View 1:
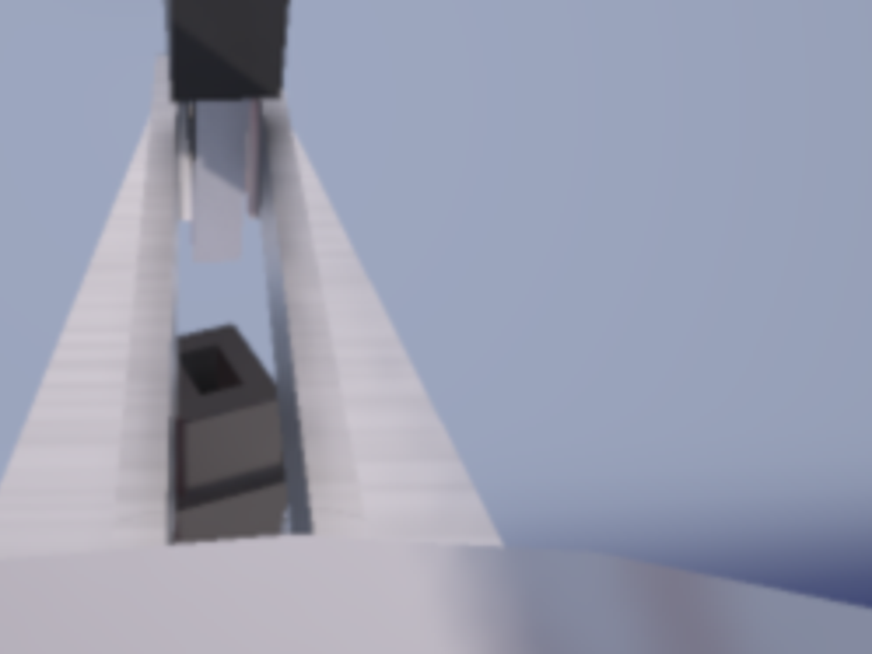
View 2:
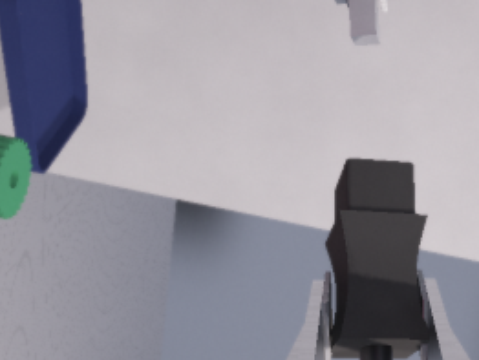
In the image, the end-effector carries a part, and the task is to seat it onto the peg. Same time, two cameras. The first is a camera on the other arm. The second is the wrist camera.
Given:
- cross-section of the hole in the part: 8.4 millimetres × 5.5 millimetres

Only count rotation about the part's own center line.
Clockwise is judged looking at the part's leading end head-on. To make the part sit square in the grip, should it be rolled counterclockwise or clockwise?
clockwise
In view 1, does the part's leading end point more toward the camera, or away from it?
toward
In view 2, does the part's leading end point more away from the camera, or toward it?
away
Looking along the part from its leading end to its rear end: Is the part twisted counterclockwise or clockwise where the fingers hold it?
counterclockwise
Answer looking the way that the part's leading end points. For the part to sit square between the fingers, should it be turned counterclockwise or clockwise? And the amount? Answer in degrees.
counterclockwise, 11 deg
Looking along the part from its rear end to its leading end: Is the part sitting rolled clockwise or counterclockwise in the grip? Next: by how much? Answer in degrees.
clockwise, 11 deg
